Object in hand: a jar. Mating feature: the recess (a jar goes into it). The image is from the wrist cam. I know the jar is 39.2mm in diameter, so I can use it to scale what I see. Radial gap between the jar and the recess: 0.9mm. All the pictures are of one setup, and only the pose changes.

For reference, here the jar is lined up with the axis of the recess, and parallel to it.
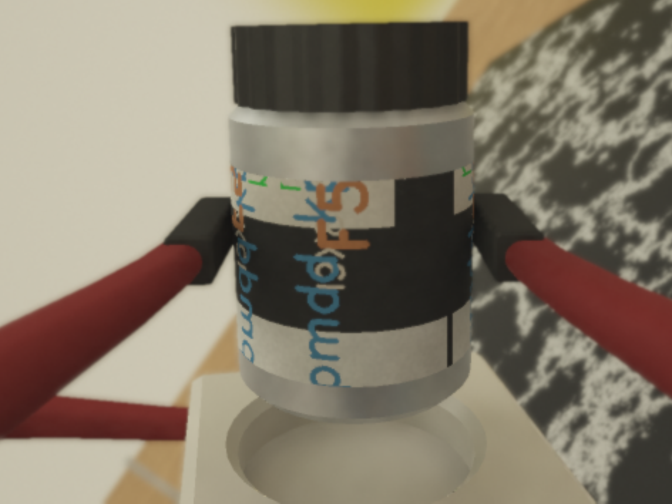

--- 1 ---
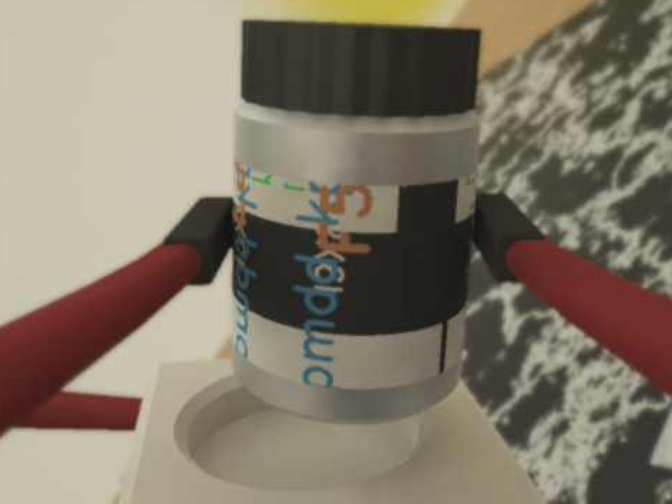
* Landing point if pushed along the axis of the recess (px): (346, 420)
